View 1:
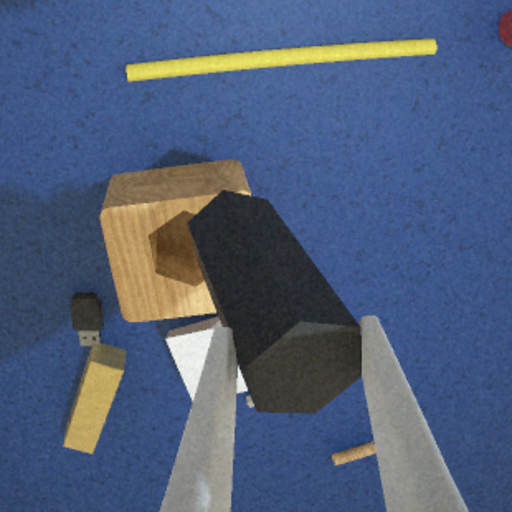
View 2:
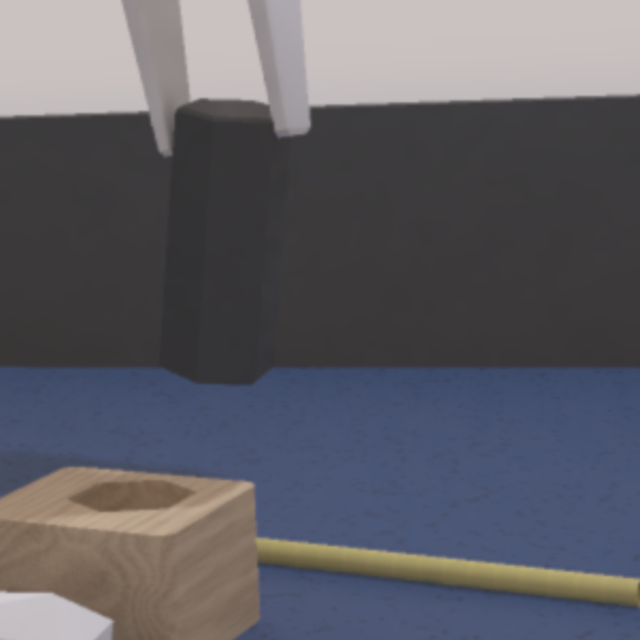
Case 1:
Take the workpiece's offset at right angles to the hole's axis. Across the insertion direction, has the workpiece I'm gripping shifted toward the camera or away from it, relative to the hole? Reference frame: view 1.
It has shifted toward the camera.

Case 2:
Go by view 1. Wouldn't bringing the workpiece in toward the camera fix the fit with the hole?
No

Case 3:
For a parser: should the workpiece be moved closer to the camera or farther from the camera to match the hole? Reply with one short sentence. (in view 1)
It should be moved farther from the camera.

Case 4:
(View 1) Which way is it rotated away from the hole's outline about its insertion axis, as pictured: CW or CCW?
CCW

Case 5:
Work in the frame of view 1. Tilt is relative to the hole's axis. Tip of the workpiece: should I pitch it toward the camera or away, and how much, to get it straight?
Away, 3°

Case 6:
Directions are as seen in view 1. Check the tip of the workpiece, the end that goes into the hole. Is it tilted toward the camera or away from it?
Toward the camera

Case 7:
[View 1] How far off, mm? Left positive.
-17.8 mm

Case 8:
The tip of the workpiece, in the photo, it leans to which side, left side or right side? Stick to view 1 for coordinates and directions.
left
